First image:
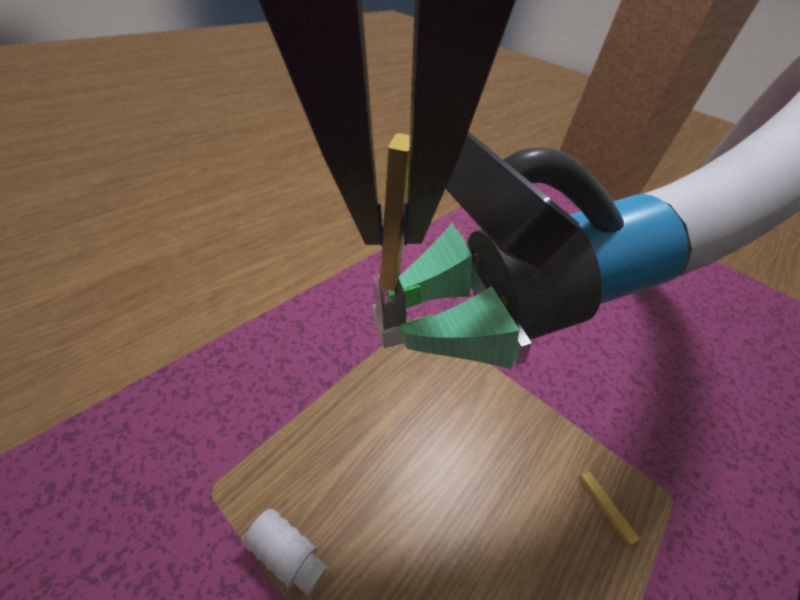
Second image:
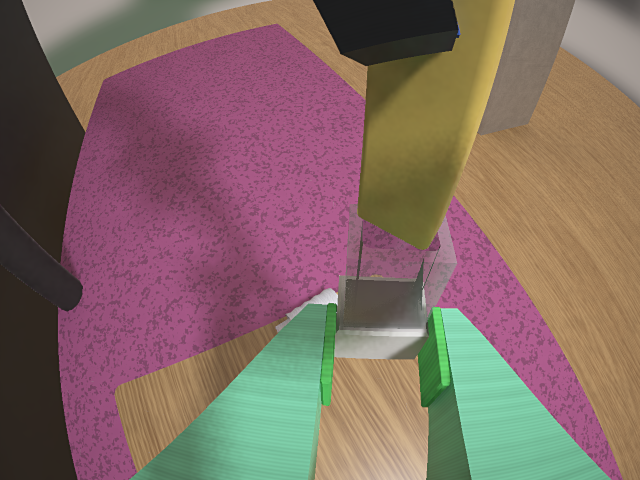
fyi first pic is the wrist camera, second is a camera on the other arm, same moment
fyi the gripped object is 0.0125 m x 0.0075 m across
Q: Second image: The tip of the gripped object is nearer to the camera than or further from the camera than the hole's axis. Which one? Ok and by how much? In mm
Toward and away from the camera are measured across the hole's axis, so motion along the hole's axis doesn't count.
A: 0.7 mm nearer
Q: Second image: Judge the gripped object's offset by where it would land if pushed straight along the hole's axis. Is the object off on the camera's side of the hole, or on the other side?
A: the camera's side
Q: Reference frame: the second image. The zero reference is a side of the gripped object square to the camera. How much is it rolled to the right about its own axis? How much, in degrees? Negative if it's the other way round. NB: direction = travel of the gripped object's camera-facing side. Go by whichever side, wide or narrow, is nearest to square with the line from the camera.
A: -16
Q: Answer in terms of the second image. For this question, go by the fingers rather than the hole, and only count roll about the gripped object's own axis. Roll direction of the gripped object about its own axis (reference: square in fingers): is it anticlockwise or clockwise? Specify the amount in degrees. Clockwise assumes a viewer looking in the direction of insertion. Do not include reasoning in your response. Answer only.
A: 16° clockwise
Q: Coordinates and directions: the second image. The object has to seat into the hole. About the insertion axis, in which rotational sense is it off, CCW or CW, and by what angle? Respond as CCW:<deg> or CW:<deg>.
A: CW:31
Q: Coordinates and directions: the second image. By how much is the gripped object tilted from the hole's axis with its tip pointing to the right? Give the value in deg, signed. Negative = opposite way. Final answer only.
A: -2
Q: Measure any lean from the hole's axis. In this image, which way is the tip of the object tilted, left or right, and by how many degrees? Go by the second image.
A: Left, 2 degrees
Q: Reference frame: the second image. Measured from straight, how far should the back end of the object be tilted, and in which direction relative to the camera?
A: 6°, away from the camera
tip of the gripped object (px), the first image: (389, 280)
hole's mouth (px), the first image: (388, 285)
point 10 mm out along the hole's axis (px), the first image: (387, 271)
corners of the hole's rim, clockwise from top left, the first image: (377, 278), (392, 274), (400, 292), (384, 296)
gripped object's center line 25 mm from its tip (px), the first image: (393, 240)
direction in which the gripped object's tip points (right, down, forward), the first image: [-0.07, 0.69, 0.72]
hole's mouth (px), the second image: (401, 231)
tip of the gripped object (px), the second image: (399, 217)
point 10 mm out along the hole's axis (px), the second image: (411, 184)
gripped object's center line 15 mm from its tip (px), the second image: (418, 139)
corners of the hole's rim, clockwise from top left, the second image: (362, 213), (434, 217), (441, 251), (362, 247)
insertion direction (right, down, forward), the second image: [0.03, 0.66, 0.75]
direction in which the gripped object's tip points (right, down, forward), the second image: [0.03, 0.57, 0.82]
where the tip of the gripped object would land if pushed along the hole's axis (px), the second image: (396, 233)
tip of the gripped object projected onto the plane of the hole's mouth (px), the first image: (390, 286)
